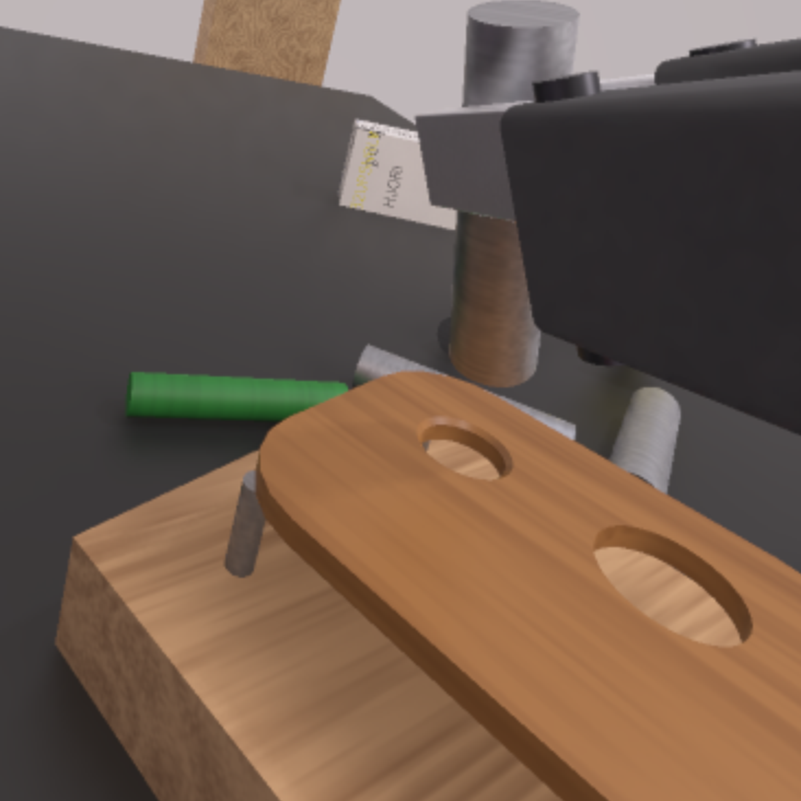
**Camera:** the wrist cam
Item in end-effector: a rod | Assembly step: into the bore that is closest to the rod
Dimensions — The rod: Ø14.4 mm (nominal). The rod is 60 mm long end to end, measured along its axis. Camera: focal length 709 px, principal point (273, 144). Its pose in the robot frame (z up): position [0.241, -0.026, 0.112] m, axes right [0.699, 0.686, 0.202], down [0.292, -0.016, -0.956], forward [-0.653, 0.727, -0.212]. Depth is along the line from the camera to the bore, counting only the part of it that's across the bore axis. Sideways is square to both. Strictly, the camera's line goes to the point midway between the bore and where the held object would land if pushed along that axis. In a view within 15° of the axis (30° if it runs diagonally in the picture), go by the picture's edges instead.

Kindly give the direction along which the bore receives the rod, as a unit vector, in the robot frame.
[0.00, 0.00, -1.00]
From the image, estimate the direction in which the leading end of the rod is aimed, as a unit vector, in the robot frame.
[0.03, 0.33, -0.94]
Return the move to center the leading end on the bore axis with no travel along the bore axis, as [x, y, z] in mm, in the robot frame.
[-0.1, -0.2, 0.0]
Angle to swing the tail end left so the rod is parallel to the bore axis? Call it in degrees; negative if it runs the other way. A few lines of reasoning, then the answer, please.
Leading end at (492, 356)
50 mm back along its center line: (516, 81)
If it were straight, that would be at (577, 70)
The difference has a component of 52.5 px left
At about 7.11 px/mm, that's 52.5 / 7.11 = 7.4 mm
Its tail end leans asin(7.4 / 50) = 9° that way, so its leading end points right
So: -9
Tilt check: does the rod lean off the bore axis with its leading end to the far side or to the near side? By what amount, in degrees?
far side, 18°
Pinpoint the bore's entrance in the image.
(464, 446)
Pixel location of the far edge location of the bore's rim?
(470, 426)
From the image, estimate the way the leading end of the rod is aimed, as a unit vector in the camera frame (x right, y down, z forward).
[0.06, 0.91, 0.42]
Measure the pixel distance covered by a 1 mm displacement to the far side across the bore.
3.0
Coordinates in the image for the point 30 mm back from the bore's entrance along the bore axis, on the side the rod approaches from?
(510, 291)
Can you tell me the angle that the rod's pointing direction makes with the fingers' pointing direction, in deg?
67°
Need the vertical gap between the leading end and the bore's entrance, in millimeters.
17.8 mm
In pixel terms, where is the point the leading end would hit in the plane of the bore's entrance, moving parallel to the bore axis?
(465, 446)
